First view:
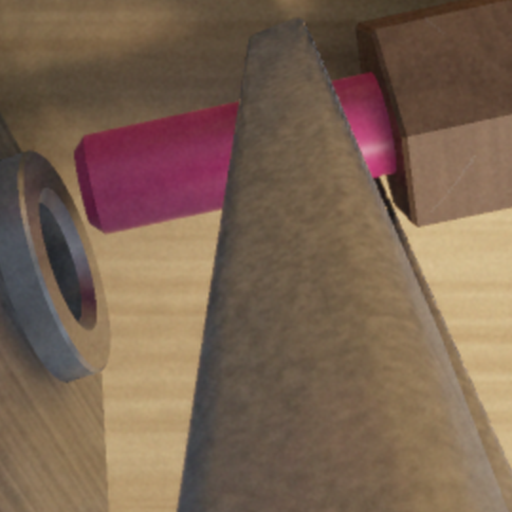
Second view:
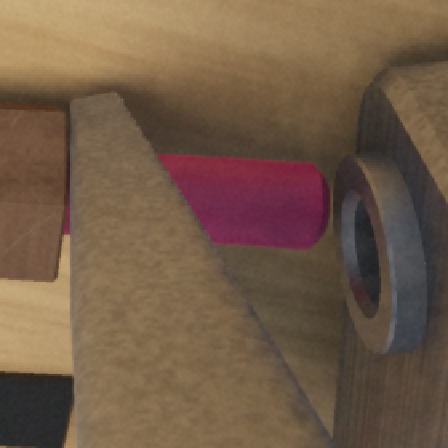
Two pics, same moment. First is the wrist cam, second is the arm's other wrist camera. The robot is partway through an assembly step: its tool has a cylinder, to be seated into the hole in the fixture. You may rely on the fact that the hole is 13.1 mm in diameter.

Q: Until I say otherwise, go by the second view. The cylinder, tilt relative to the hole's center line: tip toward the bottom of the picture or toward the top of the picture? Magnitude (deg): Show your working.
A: Tip at (319, 206)
30 mm back along its center line: (83, 192)
If it were straight, that would be at (83, 231)
The difference has a component of 38.2 px toward the top of the picture
At about 7.76 px/mm, that's 38.2 / 7.76 = 4.9 mm
Its rear end leans asin(4.9 / 30) = 9° that way, so its tip points toward the bottom of the picture
Answer: 9° down
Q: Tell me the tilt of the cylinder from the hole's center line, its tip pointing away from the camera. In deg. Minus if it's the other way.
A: 5
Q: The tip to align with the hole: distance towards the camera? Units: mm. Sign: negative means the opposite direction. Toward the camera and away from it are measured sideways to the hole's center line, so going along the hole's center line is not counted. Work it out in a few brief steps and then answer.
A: The second view: tip at (319, 206), hole at (359, 254)
The first view: tip at (82, 187), hole at (68, 258)
Let g be the gap along the axis, d the offset away from the second view's camera, and s the offset downward in the second view
s ≈ -6.3 mm
In the second view it looks 3.9 mm out along the axis: 0.97 g + 0.25 d + 0.01 s = 3.9
In the first view it looks -6.9 mm across the axis (down is positive): -0.99 d - 0.13 s = -6.9
Solving: g = 2.1 mm, d = 7.8 mm
Answer: 7.8
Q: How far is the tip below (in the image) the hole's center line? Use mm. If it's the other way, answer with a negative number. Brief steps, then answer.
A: Tip at (319, 206), hole at (359, 254)
Gap along the axis ≈ 2.1 mm
Pushed straight in, it lands at (336, 205)
Its miss has a component of 51.1 px toward the top of the picture
Scale that way ≈ 8.13 px/mm
Offset = 51.1 / 8.13 = 6.3 mm
Answer: -6.3
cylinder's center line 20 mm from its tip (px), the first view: (261, 148)
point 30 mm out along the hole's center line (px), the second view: (109, 279)
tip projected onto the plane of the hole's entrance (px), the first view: (64, 193)
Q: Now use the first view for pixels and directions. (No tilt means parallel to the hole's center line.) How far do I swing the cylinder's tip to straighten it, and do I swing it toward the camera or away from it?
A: 9°, away from the camera
